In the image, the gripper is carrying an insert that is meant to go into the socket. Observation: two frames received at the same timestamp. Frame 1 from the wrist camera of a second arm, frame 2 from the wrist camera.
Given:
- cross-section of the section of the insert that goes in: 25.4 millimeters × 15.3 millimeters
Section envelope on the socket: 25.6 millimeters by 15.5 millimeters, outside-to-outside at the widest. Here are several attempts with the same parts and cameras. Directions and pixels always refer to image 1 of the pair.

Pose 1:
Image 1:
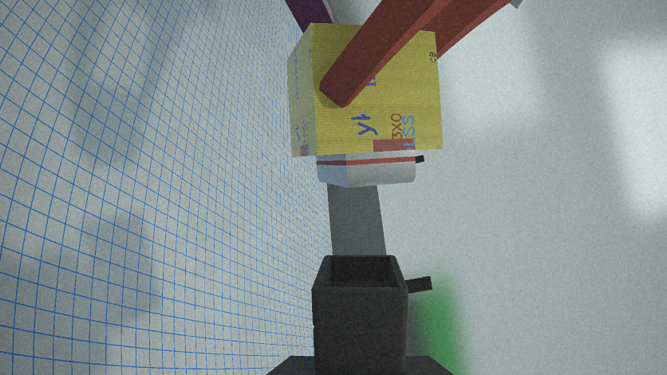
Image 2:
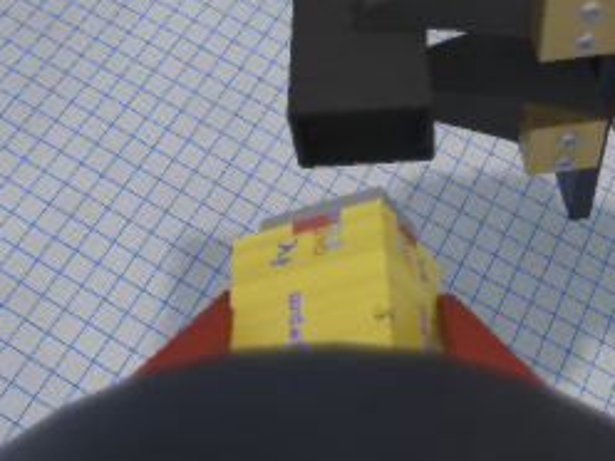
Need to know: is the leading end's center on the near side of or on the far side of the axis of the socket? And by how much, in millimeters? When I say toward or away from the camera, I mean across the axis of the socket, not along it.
5 mm to the far side
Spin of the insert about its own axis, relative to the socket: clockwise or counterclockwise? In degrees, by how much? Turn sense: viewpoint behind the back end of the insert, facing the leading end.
20° counterclockwise
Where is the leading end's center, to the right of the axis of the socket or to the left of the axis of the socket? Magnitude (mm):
0 mm
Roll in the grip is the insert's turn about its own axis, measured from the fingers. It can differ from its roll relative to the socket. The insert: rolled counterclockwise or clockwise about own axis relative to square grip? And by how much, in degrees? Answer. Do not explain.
26° counterclockwise
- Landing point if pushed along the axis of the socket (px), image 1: (361, 263)
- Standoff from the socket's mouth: 20 mm

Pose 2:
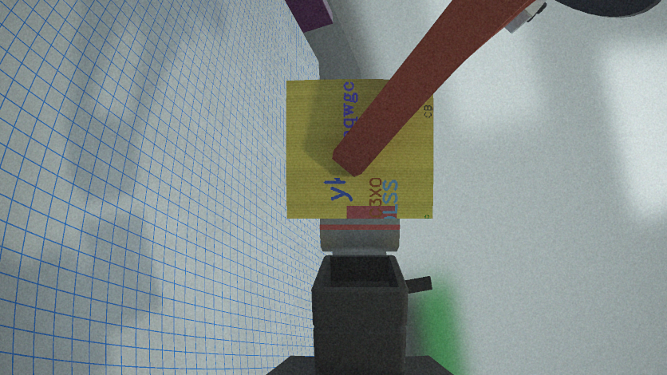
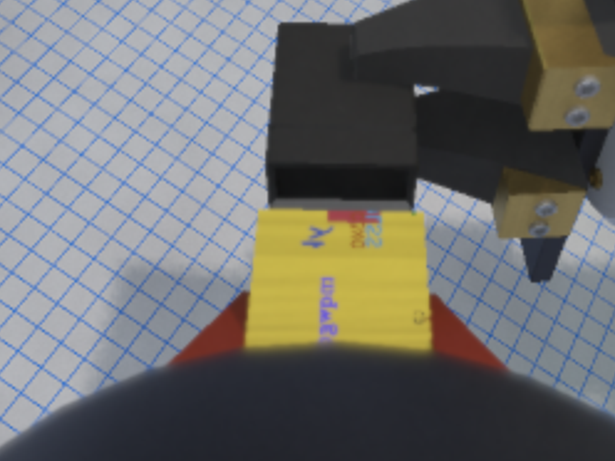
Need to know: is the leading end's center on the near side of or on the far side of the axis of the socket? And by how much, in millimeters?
0 mm
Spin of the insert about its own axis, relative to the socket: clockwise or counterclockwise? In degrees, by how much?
0°
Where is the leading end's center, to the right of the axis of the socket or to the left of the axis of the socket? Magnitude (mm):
0 mm
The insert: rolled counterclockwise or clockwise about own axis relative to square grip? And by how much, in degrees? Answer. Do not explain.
0°
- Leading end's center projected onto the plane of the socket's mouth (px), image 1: (359, 269)
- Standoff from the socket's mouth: 7 mm

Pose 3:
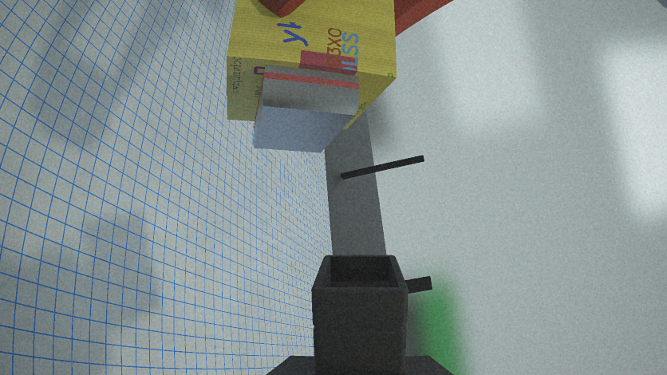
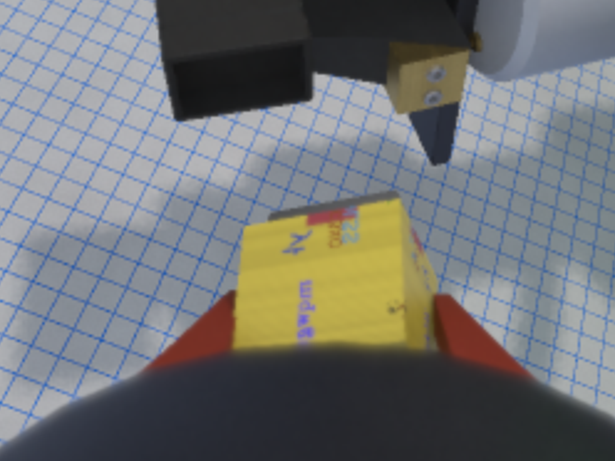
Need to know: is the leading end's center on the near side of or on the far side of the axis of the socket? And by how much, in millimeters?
14 mm to the near side
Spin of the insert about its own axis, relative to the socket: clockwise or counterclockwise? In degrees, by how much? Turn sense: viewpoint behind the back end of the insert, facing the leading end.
19° counterclockwise
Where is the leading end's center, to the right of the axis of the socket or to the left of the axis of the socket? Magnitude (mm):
13 mm left
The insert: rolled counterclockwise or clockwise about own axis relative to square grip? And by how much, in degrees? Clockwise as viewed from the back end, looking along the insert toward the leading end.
19° counterclockwise
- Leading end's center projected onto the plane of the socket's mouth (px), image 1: (300, 289)
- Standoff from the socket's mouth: 30 mm
